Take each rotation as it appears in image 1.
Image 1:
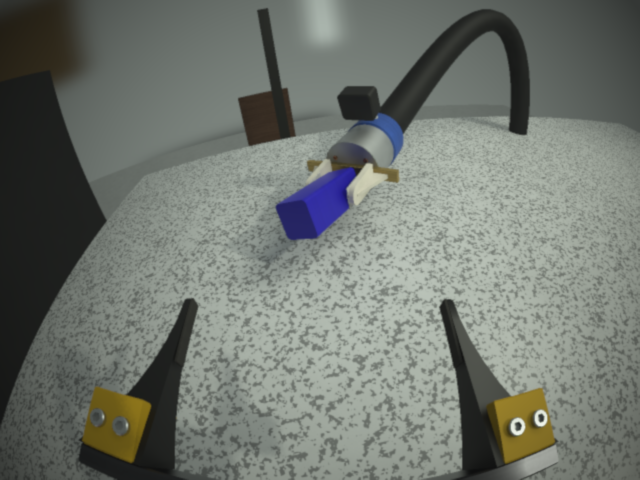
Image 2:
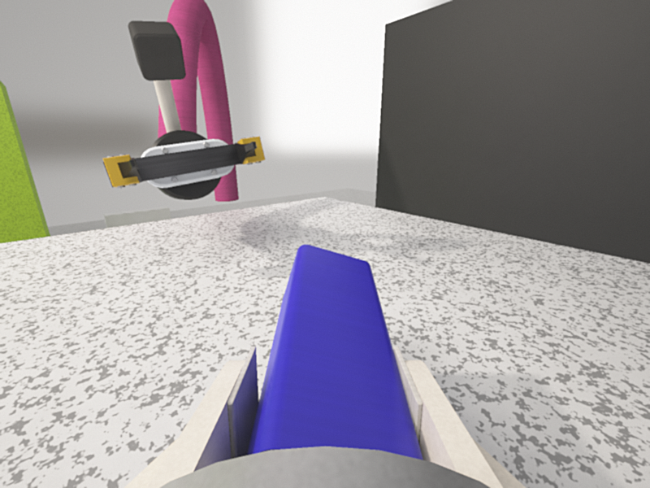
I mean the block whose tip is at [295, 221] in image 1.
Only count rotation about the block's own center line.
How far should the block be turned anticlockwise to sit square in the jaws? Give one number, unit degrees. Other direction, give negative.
-17
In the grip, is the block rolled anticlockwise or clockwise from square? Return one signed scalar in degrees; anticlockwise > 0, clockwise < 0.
+17
